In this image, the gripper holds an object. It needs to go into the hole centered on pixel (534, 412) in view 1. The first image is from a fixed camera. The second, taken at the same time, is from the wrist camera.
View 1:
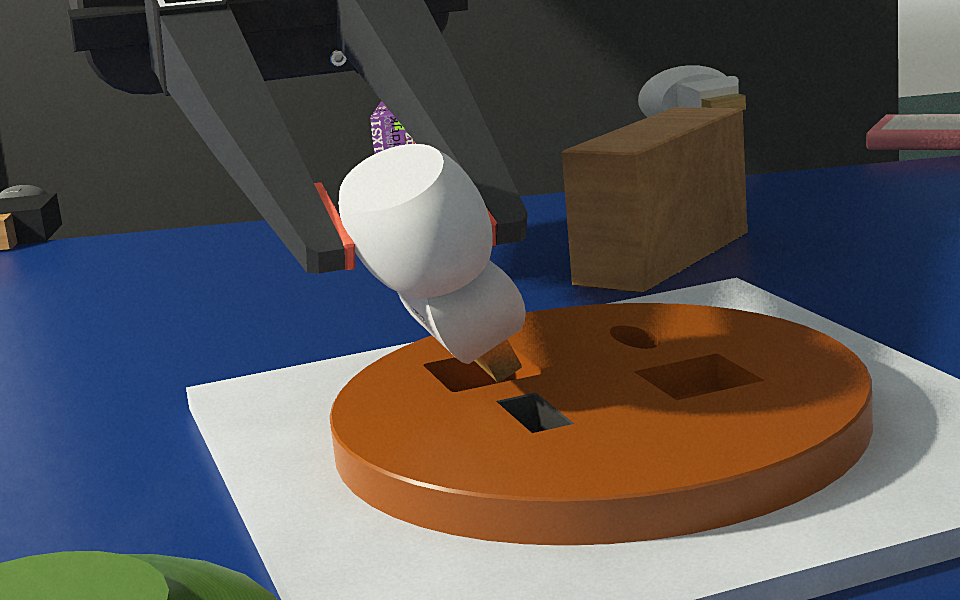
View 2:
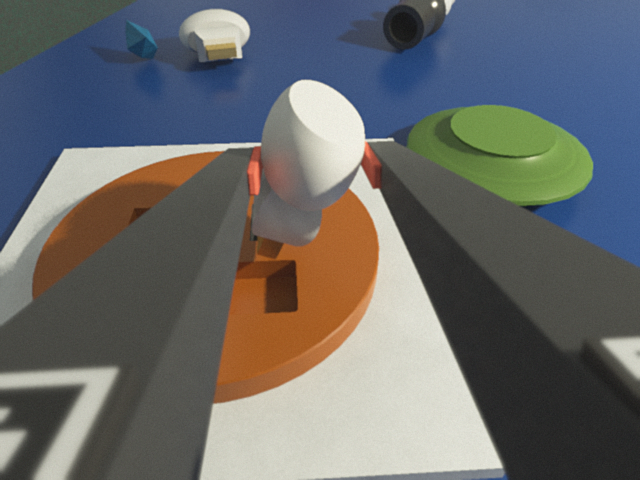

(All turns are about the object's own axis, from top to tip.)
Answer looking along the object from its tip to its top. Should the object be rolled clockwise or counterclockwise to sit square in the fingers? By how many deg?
1° counterclockwise
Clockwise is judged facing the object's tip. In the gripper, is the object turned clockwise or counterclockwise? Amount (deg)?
1° clockwise
